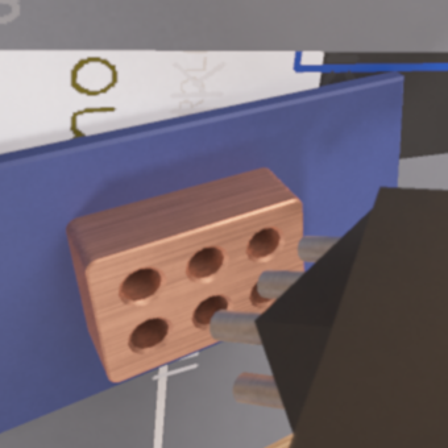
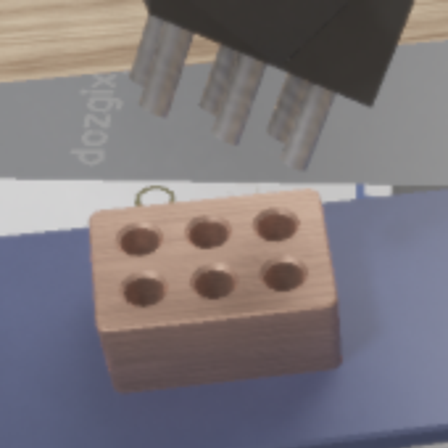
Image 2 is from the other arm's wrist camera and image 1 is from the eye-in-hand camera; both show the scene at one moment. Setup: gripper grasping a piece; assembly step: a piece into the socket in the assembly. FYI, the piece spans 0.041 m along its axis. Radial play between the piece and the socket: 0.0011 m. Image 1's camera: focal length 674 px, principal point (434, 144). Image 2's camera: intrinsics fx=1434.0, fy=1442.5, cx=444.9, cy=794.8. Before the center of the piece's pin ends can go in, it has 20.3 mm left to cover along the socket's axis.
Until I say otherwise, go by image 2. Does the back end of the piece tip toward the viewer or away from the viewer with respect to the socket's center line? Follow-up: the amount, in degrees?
Away, 20 deg

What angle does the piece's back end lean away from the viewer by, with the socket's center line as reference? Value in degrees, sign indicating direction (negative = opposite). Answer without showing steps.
20

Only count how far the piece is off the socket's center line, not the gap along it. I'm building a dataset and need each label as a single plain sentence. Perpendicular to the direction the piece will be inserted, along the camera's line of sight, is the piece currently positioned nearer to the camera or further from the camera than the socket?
It is positioned further from the camera.

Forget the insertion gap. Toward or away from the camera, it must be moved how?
Toward the camera

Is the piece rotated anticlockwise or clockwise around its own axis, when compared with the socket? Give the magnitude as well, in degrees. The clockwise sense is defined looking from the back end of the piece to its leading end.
Anticlockwise, 3 deg

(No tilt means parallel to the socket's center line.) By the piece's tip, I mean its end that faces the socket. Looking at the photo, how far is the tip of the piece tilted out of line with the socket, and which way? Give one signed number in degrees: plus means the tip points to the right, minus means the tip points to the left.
-29°

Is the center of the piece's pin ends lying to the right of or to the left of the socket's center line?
Right

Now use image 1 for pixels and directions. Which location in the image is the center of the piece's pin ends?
(276, 313)

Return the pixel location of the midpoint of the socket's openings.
(210, 289)

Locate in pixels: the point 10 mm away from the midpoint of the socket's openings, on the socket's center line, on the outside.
(230, 318)

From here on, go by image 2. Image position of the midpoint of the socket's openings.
(211, 256)

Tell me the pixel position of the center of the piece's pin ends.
(218, 123)

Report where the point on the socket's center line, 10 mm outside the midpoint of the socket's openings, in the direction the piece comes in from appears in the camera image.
(203, 208)

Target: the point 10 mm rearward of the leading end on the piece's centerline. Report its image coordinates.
(240, 62)

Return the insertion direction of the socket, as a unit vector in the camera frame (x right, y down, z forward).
[-0.01, 0.46, 0.89]

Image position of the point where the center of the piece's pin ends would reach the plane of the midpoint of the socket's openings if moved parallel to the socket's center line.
(233, 224)

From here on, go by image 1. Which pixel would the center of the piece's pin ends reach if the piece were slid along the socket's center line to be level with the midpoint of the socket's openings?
(230, 252)
